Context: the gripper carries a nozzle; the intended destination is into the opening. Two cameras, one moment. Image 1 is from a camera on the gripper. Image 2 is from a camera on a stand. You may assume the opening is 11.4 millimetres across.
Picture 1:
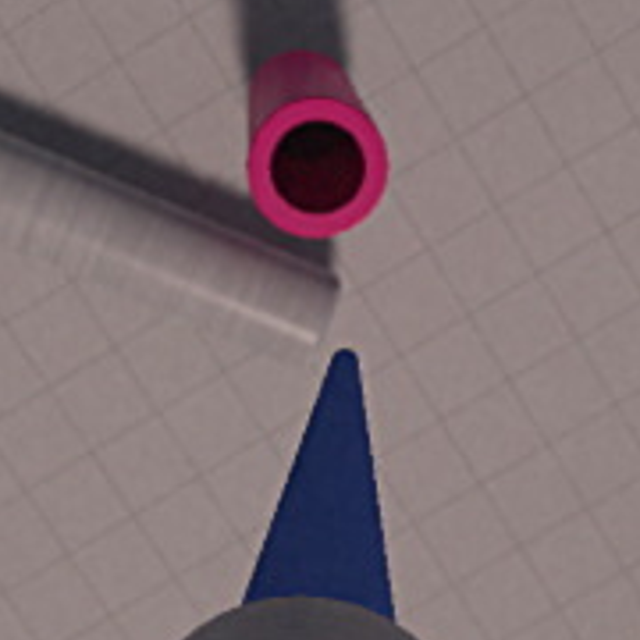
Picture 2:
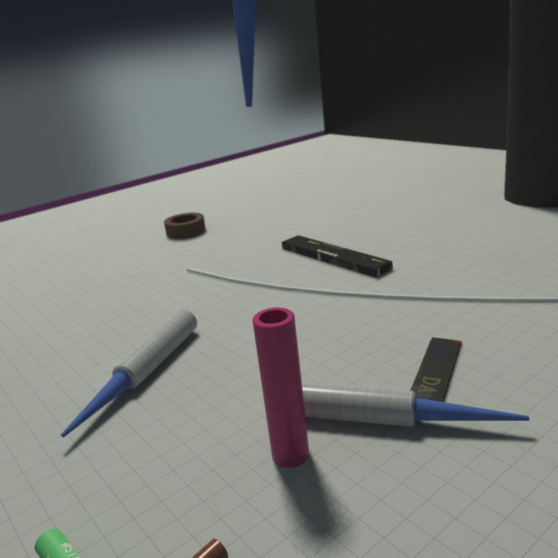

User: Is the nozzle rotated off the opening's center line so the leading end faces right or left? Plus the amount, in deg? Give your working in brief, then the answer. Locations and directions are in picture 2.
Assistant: Leading end at (249, 107)
20 mm back along its center line: (246, 44)
If it were straight, that would be at (241, 43)
The difference has a component of 4.9 px right
At about 3.03 px/mm, that's 4.9 / 3.03 = 1.6 mm
Its tail end leans asin(1.6 / 20) = 5° that way, so its leading end points left
Final answer: Left, 5 deg
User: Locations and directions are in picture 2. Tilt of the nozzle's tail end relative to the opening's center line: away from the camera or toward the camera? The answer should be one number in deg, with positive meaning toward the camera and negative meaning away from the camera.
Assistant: -8
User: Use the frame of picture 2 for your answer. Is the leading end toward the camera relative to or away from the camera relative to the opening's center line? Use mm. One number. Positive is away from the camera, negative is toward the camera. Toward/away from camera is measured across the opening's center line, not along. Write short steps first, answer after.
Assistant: Leading end at (249, 107), opening at (273, 316)
Gap along the axis ≈ 79.5 mm
Pushed straight in, it lands at (274, 312)
Its miss has a component of 3.5 px away from the camera
Scale that way ≈ 1.16 px/mm
Offset = 3.5 / 1.16 = 3.0 mm
Final answer: +3.0
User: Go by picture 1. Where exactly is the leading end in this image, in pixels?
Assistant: (344, 361)
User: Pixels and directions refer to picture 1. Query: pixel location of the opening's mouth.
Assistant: (317, 167)
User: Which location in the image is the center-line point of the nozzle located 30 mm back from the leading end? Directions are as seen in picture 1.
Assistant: (324, 555)
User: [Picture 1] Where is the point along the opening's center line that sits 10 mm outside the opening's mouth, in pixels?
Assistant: (321, 180)
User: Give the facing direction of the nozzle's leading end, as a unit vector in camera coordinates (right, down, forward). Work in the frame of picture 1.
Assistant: [0.09, -0.34, 0.94]
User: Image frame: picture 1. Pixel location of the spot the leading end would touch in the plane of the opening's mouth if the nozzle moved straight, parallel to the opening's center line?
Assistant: (309, 192)
